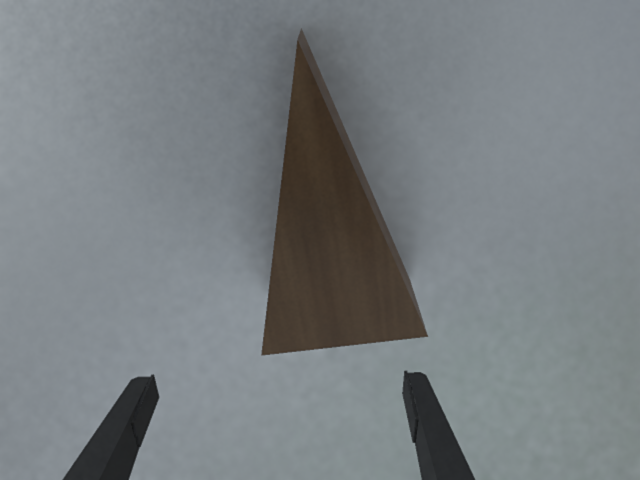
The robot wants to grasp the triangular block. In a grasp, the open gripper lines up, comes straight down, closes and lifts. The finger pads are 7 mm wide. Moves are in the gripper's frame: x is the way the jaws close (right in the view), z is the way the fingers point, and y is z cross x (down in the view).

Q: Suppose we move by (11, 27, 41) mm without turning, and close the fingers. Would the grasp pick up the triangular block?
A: No.
